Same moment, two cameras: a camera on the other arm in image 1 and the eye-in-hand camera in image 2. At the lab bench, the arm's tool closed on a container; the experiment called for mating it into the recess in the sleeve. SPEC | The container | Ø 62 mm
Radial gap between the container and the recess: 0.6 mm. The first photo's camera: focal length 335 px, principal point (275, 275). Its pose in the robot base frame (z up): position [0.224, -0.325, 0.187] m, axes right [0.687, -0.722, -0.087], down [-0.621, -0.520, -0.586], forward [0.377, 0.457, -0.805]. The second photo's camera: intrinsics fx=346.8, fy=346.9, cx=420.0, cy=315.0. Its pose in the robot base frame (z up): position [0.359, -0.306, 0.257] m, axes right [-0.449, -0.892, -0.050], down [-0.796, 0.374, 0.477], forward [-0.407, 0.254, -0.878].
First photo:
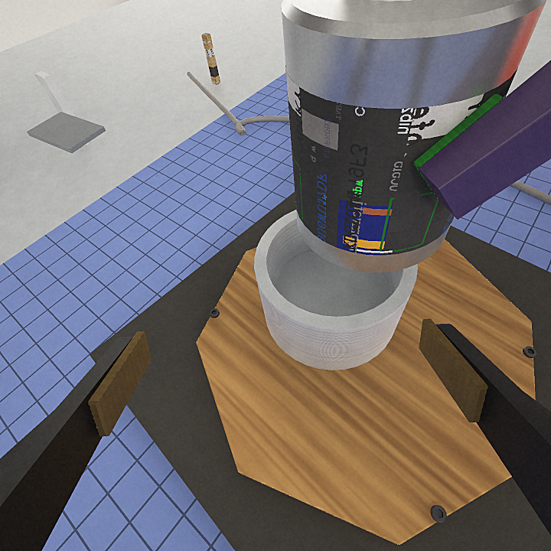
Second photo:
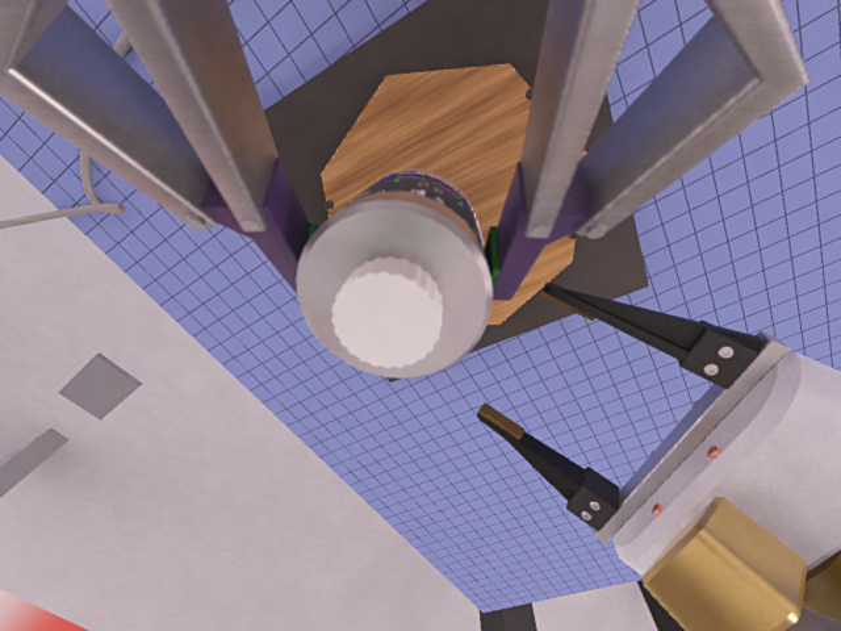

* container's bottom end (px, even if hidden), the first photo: (368, 218)
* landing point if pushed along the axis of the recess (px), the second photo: (417, 224)
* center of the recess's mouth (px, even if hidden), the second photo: (418, 252)
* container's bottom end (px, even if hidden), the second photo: (415, 233)
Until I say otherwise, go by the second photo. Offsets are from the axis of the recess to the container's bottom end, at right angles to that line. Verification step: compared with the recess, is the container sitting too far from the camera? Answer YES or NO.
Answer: NO
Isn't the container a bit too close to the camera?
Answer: Yes
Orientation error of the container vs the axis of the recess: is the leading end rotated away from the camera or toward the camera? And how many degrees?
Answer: 1 degree toward
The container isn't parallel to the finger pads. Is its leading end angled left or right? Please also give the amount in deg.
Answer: 3 degrees right
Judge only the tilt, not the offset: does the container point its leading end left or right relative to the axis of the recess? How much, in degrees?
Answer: 1 degree right
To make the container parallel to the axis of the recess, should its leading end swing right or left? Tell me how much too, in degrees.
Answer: 1 degree left
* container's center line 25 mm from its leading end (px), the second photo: (410, 249)
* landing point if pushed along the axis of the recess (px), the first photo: (363, 245)
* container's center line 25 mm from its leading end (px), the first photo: (376, 169)
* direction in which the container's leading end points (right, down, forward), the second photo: [0.08, -0.48, 0.87]
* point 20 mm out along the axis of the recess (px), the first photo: (335, 227)
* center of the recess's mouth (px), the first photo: (333, 257)
